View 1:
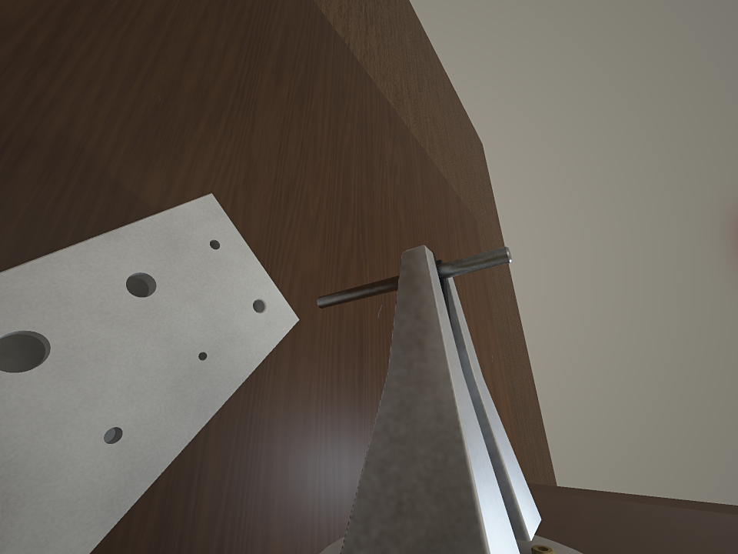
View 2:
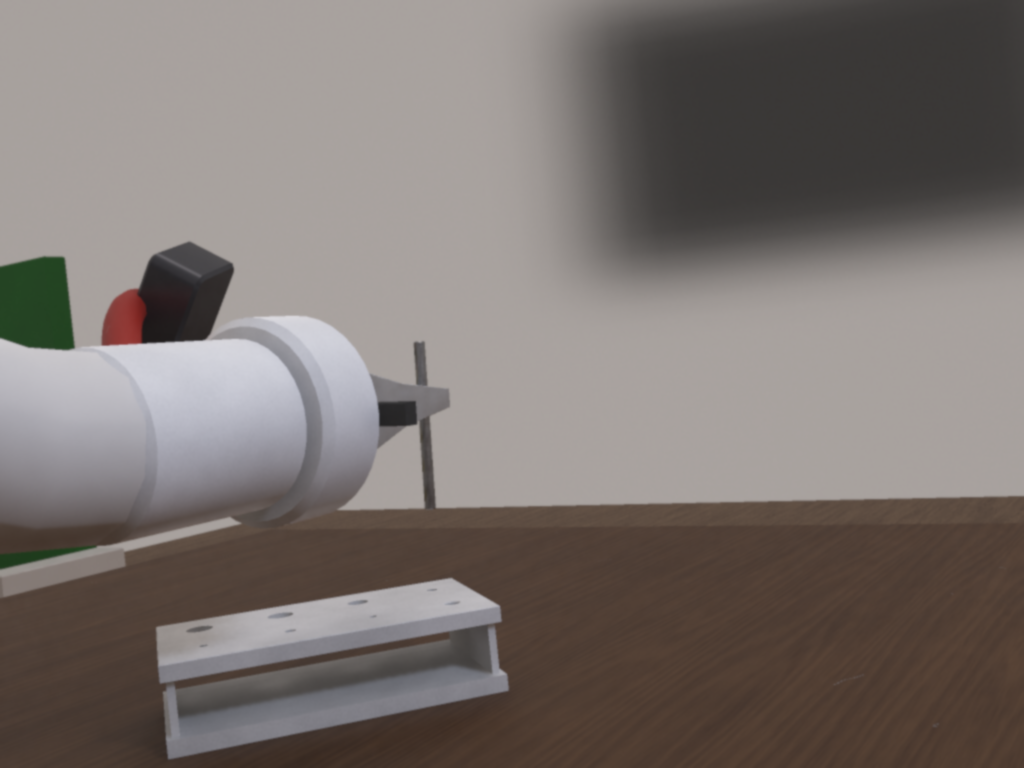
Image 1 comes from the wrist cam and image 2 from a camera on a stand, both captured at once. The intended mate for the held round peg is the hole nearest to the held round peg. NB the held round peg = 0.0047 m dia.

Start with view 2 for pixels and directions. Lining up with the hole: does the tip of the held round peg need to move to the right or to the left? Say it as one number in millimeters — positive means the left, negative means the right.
-5
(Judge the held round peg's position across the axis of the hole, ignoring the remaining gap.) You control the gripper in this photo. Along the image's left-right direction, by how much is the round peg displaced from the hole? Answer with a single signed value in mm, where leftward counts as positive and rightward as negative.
+5 mm
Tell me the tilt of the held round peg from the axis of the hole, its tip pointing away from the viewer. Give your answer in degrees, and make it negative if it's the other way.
2
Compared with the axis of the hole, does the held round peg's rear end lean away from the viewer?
no
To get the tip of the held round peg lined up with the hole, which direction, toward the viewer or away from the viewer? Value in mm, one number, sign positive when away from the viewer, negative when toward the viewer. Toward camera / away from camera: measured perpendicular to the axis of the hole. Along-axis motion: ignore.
6
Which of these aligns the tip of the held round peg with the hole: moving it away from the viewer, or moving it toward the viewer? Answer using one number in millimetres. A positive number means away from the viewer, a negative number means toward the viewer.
6
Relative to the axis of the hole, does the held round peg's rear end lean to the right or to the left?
right
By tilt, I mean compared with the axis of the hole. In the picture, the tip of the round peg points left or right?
left
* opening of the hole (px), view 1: [259, 305]
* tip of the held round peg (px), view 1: [320, 302]
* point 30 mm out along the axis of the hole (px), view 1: [303, 291]
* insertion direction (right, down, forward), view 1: [-0.80, 0.25, 0.55]
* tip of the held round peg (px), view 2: [430, 508]
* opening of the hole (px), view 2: [451, 602]
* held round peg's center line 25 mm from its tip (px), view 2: [426, 448]
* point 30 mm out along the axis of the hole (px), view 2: [444, 531]
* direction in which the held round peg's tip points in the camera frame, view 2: [0.06, 1.00, 0.05]
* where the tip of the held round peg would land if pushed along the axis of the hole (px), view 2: [440, 607]
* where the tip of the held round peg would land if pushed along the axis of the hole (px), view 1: [256, 321]
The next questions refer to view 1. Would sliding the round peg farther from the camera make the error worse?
No
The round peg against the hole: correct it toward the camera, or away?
away
